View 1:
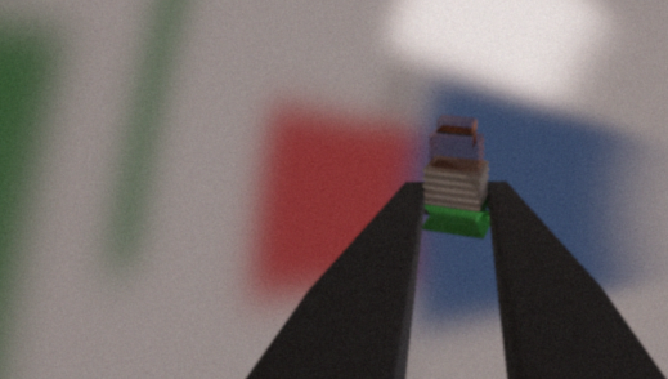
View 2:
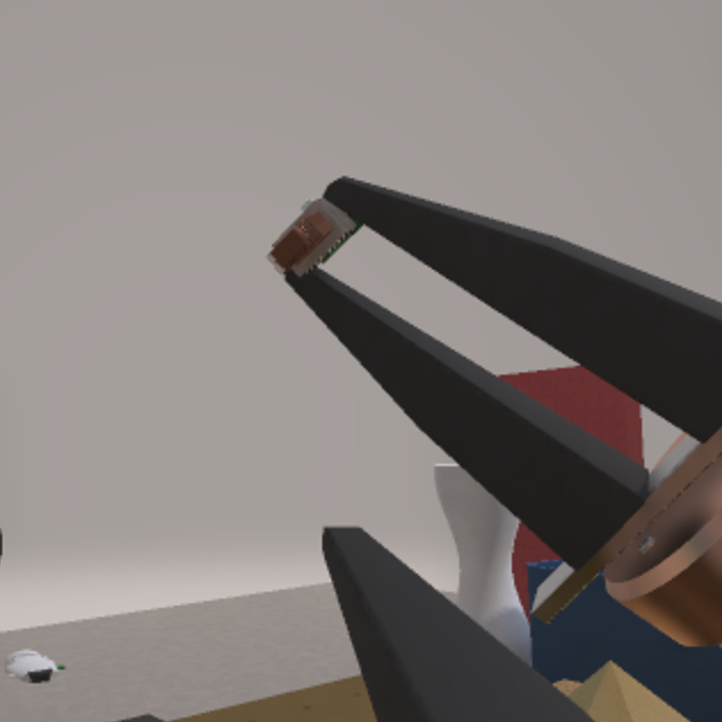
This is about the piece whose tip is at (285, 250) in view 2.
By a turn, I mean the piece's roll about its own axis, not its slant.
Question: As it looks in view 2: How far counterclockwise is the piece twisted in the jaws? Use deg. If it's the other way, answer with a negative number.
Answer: -16.5

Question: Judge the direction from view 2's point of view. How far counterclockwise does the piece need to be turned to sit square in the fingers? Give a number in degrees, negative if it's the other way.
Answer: 16.5
